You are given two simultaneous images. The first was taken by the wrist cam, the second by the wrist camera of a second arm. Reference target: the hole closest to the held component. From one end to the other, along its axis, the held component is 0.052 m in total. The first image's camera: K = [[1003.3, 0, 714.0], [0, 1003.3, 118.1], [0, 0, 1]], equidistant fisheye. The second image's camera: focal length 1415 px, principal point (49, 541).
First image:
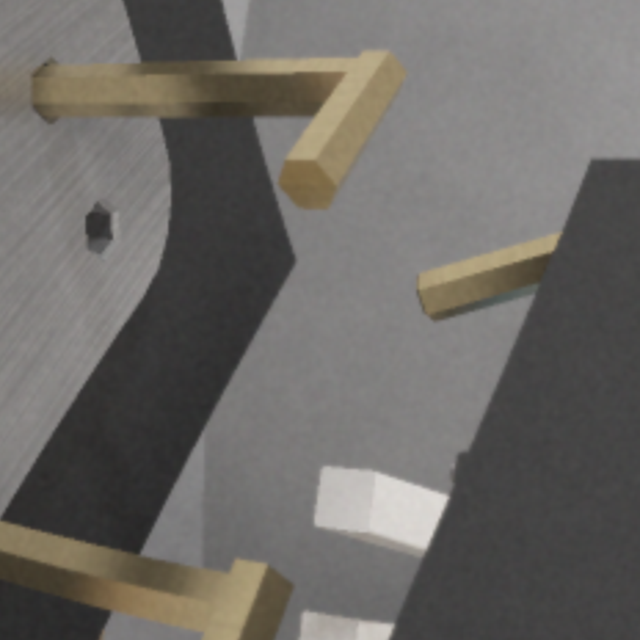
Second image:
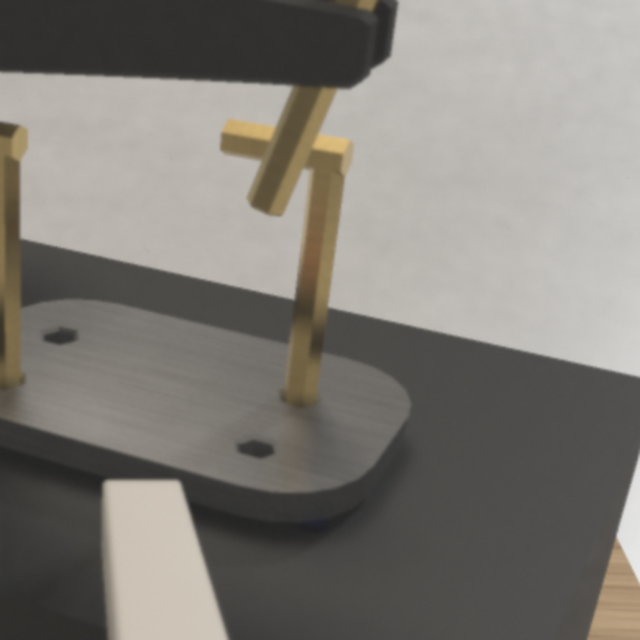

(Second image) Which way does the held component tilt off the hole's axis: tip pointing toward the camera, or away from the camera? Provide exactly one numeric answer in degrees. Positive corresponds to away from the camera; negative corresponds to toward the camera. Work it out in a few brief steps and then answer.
If it were straight, the held component would be seen about 69° from end-on
It's seen about 75° from end-on
Its rear end leans 75 - 69 = 6° away from the camera, so its tip points toward the camera
=> -6
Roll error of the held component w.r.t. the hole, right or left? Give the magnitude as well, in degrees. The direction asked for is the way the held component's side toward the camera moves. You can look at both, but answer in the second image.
right, 2°
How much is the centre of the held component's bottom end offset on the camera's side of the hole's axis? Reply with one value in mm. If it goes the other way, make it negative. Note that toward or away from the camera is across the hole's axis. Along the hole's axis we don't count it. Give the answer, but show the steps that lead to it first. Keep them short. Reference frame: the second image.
The second image: tip at (263, 208), hole at (256, 446)
The first image: tip at (423, 298), hole at (102, 229)
Let g be the gap along the axis, d the offset away from the second image's camera, and s the offset to the right in the second image
s ≈ -2.6 mm
In the second image it looks 32.9 mm out along the axis: 0.87 g + 0.5 d = 32.9
In the first image it looks 36.0 mm out along the axis: 0.79 g - 0.52 d + 0.33 s = 36.0
Solving: g = 41.9 mm, d = -7.2 mm
=> 7.2
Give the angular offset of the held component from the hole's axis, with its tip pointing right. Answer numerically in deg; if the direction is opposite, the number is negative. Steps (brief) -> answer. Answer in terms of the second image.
Tip at (263, 208)
10 mm back along its center line: (292, 140)
If it were straight, that would be at (270, 137)
The difference has a component of 22.1 px right
At about 7.45 px/mm, that's 22.1 / 7.45 = 3.0 mm
Its rear end leans asin(3.0 / 10) = 17° that way, so its tip points left
=> -17
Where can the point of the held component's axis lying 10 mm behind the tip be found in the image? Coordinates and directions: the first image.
(507, 274)
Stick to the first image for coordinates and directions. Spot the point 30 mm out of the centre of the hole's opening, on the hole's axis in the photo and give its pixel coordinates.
(311, 240)
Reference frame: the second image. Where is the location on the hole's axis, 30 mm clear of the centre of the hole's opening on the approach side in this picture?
(275, 270)
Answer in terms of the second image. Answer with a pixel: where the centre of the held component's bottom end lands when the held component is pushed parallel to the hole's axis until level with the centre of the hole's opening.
(237, 467)
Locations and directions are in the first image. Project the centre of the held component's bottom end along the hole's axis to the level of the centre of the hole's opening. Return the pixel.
(123, 278)
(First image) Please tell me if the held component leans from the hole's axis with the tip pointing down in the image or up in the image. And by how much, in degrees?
down, 18°
